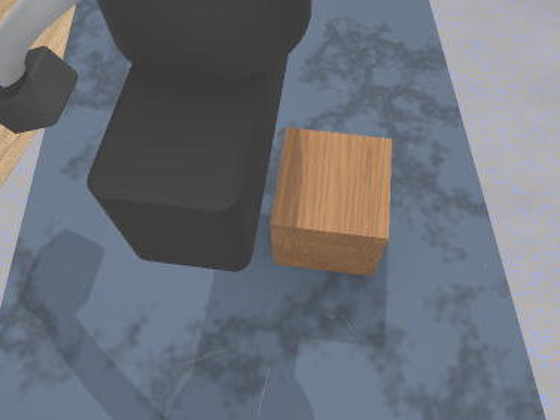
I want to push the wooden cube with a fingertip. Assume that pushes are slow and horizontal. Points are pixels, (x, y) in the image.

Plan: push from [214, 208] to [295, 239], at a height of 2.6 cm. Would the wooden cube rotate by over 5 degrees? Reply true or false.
true
